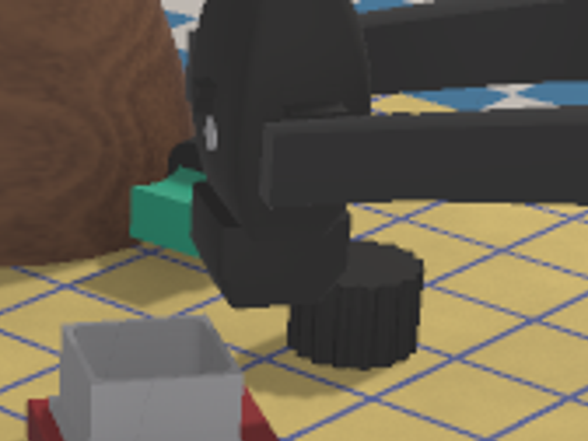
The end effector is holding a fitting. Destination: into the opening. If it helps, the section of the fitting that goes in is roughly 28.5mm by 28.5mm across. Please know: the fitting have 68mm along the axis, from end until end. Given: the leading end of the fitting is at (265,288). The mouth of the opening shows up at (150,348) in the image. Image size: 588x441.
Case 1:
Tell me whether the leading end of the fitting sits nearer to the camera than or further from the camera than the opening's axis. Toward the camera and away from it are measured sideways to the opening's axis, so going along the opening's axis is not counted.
further
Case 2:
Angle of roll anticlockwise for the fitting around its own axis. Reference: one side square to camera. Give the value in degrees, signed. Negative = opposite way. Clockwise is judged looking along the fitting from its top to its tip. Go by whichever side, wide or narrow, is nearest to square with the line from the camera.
17
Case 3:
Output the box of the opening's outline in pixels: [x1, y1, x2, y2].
[69, 317, 234, 381]
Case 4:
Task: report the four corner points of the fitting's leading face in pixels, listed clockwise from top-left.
(208,274), (296,268), (322,303), (232,309)
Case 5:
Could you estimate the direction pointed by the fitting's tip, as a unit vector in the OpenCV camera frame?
[0.01, 0.83, 0.55]
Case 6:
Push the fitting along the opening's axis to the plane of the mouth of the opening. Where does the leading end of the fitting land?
(261,335)
